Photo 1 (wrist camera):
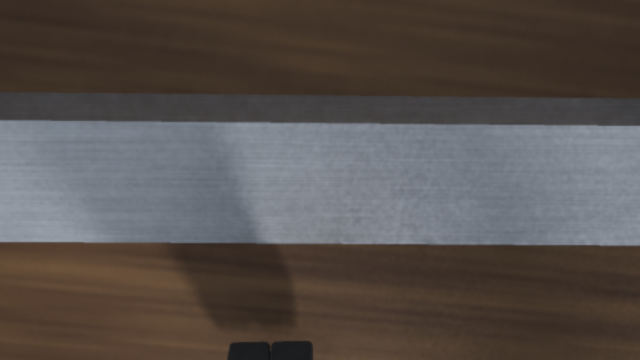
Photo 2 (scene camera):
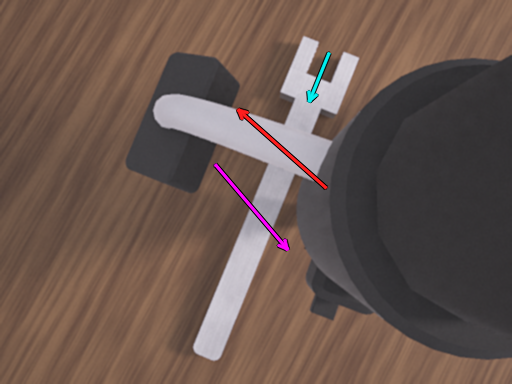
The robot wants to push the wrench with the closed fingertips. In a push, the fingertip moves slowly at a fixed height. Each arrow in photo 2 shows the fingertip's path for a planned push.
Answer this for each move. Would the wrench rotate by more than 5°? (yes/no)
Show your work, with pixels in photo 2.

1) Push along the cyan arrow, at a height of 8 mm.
Center of mass: [275, 182]
Path: [328, 53] to [309, 100]
The line of the push goes through the center of mass.
That leaves almost no lever to turn it.
Answer: no
